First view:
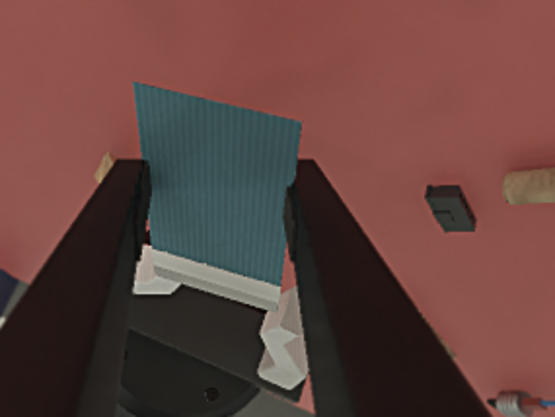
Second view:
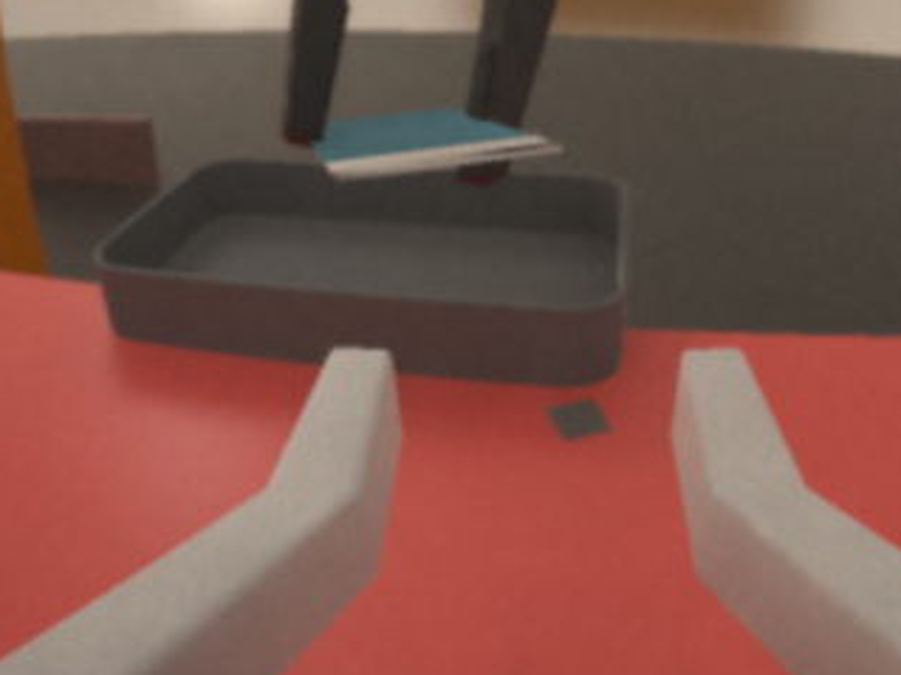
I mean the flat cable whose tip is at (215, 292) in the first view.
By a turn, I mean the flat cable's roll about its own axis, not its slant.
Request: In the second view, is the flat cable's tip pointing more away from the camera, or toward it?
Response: toward
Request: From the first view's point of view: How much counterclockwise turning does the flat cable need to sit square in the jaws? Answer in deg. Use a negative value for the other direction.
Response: 20
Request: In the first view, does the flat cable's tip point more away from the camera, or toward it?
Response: away
